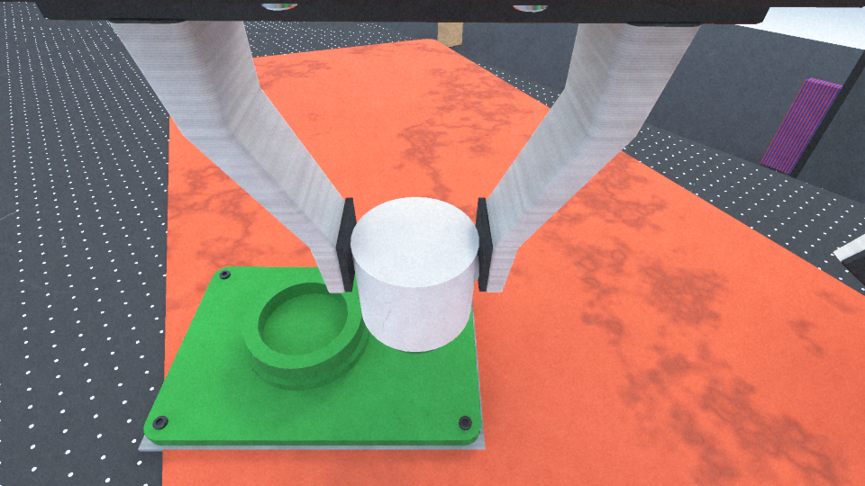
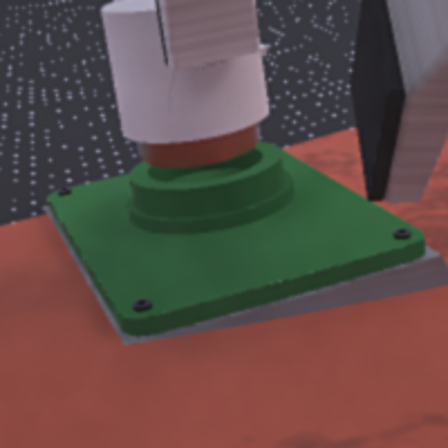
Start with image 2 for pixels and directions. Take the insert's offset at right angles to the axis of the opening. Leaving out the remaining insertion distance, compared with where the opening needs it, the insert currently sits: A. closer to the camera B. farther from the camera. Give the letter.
A
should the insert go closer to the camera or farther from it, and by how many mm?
farther from the camera, 43.8 mm
